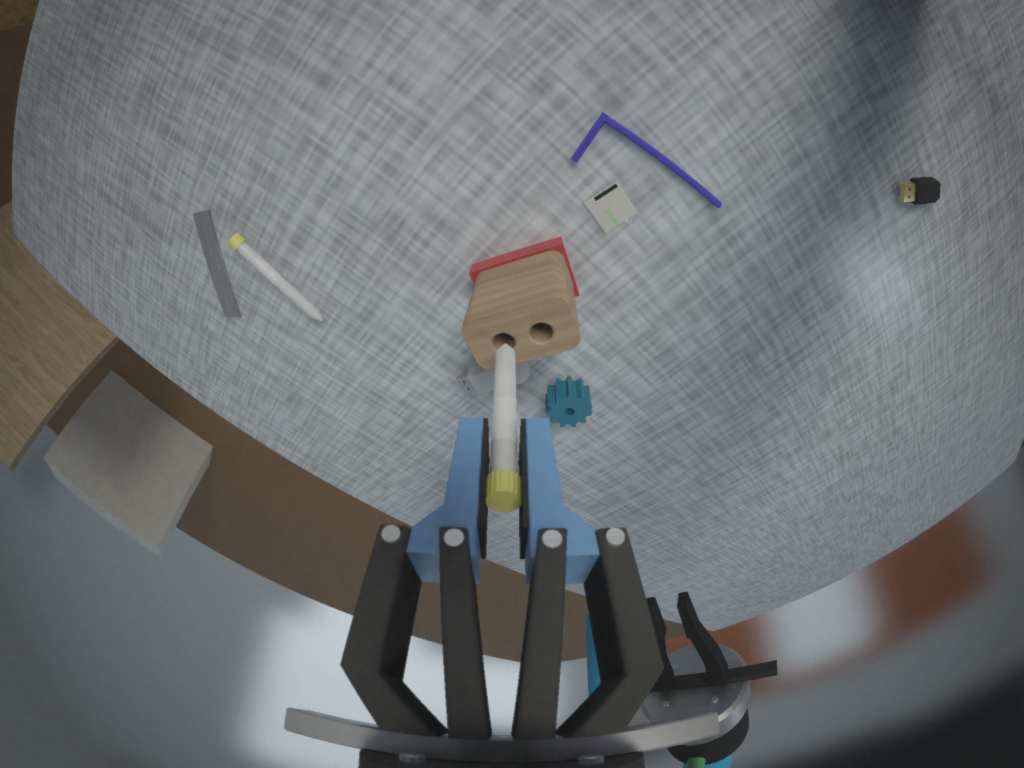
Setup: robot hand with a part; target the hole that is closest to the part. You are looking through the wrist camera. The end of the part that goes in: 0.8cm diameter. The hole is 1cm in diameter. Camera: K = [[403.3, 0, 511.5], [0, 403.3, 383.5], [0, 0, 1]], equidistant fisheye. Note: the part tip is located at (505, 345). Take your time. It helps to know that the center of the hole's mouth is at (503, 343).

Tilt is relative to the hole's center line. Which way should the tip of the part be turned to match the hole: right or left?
Right

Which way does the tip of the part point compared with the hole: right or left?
Left

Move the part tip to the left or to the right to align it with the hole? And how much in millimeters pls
Left, 0.9 mm
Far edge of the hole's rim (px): (502, 352)
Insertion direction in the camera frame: [0.06, -0.66, 0.75]
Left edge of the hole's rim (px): (492, 342)

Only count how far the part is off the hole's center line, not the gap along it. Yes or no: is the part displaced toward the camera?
Yes

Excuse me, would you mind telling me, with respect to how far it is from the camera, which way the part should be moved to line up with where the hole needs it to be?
Farther from the camera

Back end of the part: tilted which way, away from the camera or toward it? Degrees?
Toward the camera, 5.6°

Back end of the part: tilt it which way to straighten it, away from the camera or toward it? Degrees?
Away from the camera, 5.6°
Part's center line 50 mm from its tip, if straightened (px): (494, 432)
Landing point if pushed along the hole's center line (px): (506, 341)
